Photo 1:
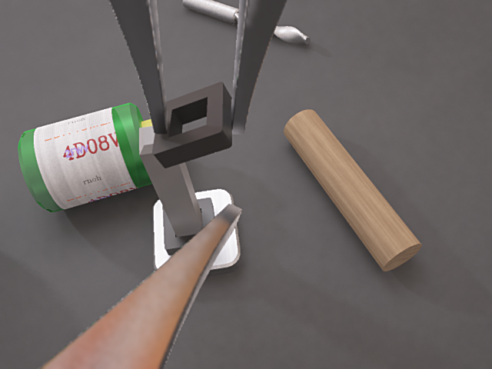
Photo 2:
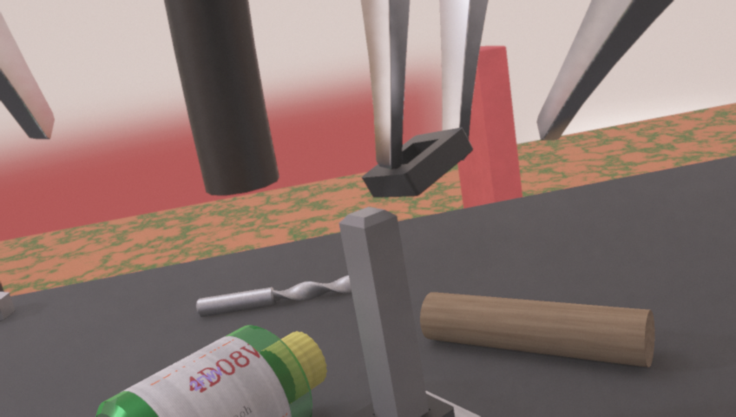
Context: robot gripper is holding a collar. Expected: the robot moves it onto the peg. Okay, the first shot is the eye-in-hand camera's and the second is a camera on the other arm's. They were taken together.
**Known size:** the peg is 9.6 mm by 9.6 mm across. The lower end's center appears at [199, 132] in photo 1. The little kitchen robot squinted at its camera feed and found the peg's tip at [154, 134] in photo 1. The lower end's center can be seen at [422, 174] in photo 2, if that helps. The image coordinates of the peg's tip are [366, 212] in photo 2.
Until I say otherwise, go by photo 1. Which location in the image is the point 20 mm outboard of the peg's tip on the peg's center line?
[134, 82]
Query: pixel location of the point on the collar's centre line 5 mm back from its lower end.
[189, 119]
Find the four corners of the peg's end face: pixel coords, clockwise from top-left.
[143, 127], [165, 124], [166, 141], [144, 145]
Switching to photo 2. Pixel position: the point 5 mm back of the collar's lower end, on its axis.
[412, 156]
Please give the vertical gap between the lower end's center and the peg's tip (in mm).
5.8 mm
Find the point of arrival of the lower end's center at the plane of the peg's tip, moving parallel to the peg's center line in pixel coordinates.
[426, 198]
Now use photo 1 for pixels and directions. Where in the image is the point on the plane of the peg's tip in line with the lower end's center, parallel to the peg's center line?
[202, 145]
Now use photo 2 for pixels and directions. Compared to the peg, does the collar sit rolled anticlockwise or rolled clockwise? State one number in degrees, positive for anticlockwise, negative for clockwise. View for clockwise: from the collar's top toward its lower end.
-4.6
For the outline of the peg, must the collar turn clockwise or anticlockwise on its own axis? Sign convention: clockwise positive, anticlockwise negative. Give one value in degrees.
-4.6
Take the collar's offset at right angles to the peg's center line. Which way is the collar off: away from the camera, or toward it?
away
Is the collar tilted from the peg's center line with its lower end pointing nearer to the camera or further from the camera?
Further
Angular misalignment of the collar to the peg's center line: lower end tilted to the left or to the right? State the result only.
Right
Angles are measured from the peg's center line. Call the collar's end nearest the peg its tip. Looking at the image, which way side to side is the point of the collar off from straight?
Right
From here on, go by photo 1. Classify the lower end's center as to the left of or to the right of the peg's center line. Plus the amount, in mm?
Right, 11.3 mm
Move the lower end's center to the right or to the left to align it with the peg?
Left
